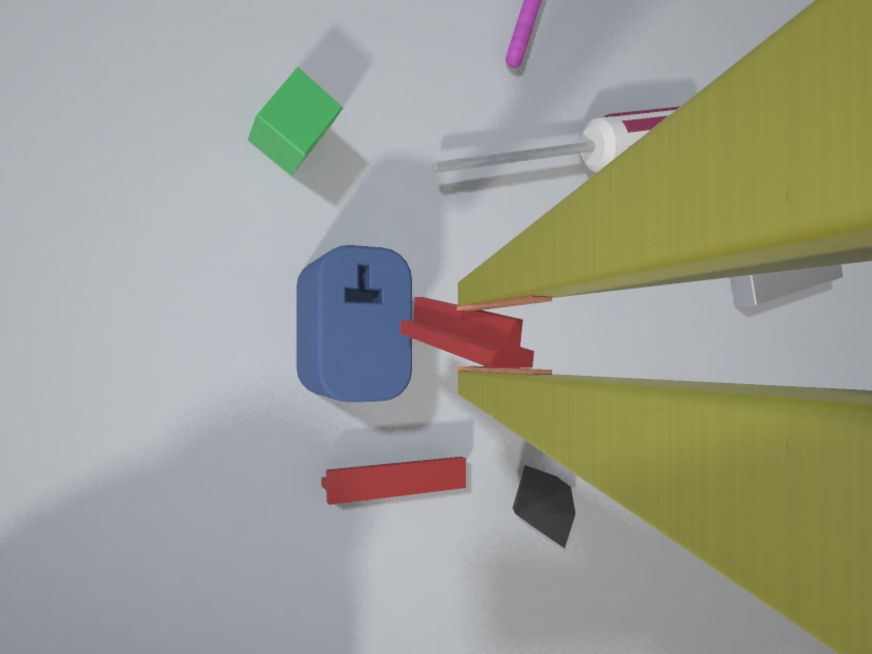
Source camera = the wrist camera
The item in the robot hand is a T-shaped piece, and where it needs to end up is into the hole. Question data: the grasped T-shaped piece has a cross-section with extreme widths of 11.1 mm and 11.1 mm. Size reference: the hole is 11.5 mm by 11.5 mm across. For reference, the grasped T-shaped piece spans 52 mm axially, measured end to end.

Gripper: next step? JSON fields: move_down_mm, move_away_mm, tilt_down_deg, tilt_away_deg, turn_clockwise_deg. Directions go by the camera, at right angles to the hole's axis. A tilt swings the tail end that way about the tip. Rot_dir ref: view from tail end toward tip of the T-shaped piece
{"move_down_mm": -13.0, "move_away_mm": -11.3, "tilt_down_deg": -11, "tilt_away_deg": 0, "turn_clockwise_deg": 0}
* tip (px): [418, 315]
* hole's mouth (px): [364, 283]
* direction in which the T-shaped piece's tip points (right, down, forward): [-0.46, -0.18, 0.87]
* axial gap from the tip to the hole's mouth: 8.2 mm
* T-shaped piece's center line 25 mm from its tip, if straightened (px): [454, 310]
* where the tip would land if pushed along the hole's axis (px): [408, 316]
